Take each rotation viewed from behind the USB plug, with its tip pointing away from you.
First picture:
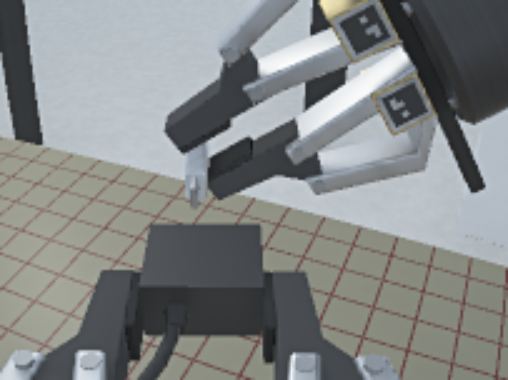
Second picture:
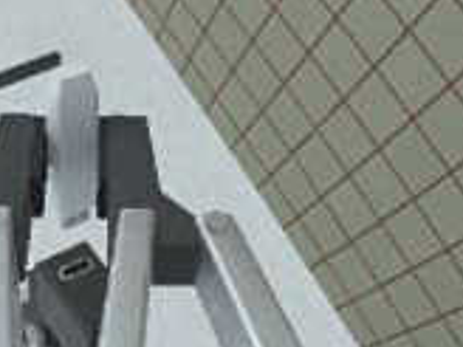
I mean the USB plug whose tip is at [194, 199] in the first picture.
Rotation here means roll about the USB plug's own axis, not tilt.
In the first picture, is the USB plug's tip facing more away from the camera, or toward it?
Toward
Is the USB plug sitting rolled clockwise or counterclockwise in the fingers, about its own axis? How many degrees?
Counterclockwise, 31°
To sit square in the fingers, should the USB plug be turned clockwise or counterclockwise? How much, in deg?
Clockwise, 31°
